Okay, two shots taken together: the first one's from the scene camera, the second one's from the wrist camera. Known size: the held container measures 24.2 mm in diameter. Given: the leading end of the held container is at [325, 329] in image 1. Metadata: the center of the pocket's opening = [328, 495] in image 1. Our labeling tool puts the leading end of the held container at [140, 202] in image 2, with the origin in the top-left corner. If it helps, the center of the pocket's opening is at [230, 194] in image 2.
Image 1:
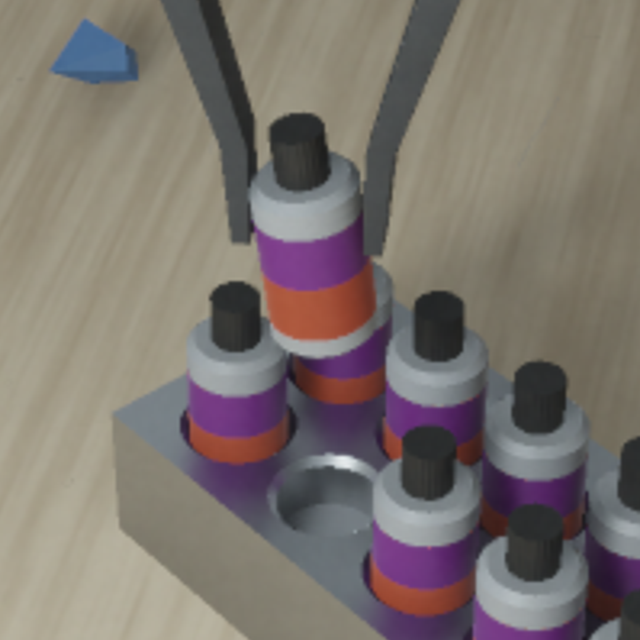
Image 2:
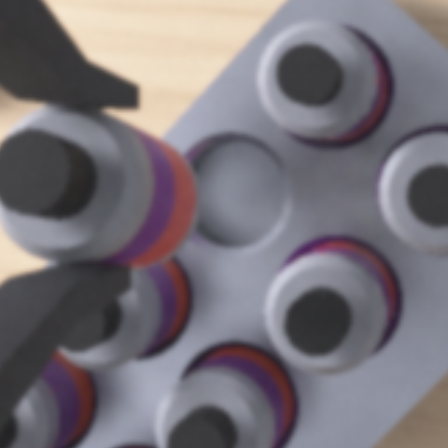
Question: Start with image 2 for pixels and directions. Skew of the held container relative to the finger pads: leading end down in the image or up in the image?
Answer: down
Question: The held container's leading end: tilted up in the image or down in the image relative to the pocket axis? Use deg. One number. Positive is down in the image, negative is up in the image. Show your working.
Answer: Leading end at [140, 202]
50 mm back along its center line: [38, 173]
If it were straight, that would be at [36, 216]
The difference has a component of 42.8 px up in the image
At about 7.15 px/mm, that's 42.8 / 7.15 = 6.0 mm
Its rear end leans asin(6.0 / 50) = 7° that way, so its leading end points down in the image
So: +7
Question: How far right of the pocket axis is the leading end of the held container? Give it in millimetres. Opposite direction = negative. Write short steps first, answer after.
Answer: Leading end at [140, 202], pocket at [230, 194]
Gap along the axis ≈ 54.8 mm
Pushed straight in, it lands at [207, 193]
Its miss has a component of 22.6 px left
Scale that way ≈ 4.18 px/mm
Offset = 22.6 / 4.18 = 5.4 mm
So: -5.4
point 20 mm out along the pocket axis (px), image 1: [328, 431]
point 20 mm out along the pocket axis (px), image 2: [211, 197]
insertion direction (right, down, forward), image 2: [0.25, 0.06, 0.97]
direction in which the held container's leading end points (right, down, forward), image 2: [0.24, 0.18, 0.95]
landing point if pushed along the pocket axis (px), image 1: [325, 510]
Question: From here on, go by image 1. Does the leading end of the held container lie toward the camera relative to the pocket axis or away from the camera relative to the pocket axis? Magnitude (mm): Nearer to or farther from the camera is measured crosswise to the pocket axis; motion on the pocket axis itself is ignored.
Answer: 5.4 mm toward
